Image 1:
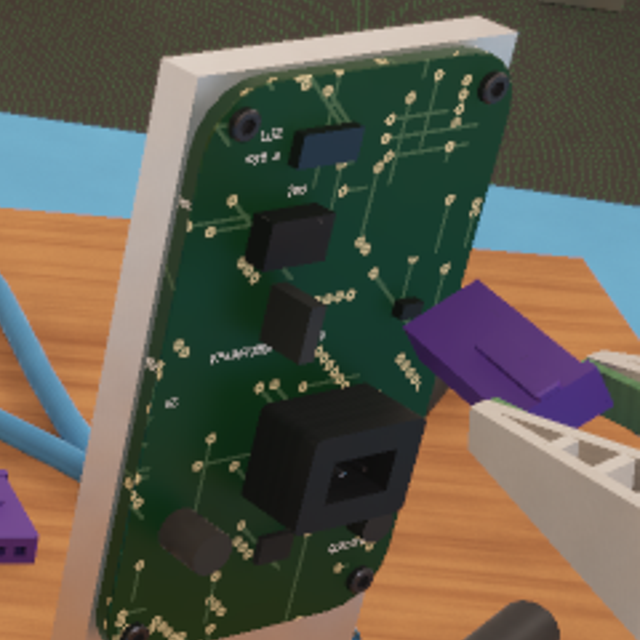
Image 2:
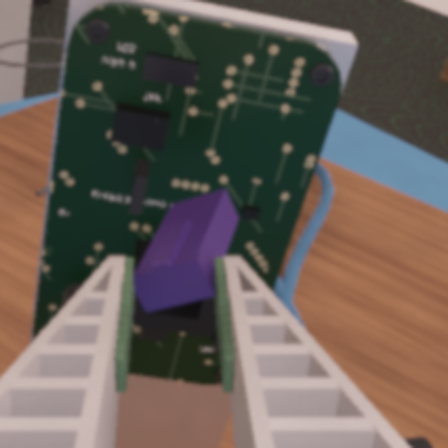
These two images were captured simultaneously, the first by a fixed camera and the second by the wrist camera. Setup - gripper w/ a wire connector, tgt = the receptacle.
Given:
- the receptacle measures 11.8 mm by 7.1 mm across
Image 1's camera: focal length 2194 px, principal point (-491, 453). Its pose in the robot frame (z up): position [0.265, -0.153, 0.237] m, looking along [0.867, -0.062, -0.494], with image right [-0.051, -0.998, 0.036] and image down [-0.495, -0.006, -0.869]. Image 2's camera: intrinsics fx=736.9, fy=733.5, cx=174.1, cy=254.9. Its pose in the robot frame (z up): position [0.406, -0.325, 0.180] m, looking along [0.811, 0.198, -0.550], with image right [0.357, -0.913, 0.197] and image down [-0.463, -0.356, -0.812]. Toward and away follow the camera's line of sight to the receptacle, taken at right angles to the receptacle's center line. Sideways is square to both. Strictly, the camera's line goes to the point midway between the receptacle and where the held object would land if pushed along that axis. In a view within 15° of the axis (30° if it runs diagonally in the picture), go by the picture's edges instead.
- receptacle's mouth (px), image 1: (360, 477)
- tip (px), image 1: (446, 318)
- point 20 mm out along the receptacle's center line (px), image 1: (464, 545)
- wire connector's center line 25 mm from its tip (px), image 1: (552, 408)
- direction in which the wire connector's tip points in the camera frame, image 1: [-0.17, -0.51, 0.84]
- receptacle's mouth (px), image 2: (175, 303)
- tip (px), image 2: (205, 210)
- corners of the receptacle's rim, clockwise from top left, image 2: (151, 287), (204, 295), (197, 320), (146, 312)
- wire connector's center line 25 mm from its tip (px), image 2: (173, 281)
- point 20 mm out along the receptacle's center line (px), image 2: (175, 365)
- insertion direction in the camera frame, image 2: [0.00, -0.56, 0.83]
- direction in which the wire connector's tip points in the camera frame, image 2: [0.24, -0.52, 0.82]
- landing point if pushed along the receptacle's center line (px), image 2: (204, 192)
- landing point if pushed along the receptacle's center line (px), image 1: (409, 297)

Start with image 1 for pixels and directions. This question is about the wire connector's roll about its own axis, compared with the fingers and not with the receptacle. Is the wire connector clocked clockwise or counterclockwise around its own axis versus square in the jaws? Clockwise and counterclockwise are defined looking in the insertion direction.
counterclockwise

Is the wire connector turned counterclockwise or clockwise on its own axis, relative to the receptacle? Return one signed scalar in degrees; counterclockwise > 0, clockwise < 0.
37

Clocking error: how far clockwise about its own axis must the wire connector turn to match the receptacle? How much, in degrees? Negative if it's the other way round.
37

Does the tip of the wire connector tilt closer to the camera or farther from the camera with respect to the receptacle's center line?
farther

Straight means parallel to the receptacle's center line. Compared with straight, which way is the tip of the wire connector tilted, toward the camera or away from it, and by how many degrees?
Away from the camera, 12°

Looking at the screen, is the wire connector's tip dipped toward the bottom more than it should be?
No

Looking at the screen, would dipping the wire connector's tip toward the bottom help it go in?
Yes

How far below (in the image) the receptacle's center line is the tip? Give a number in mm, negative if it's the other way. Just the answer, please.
-24.6

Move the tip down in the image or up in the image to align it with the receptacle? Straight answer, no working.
down

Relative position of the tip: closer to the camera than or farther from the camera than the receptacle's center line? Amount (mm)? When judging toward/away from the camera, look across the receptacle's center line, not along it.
closer, 14.9 mm

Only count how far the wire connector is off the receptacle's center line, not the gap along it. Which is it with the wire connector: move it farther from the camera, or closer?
Move it farther from the camera, 14.9 mm.

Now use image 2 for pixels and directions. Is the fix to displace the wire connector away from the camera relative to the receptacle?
Yes

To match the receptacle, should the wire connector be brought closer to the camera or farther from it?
Farther
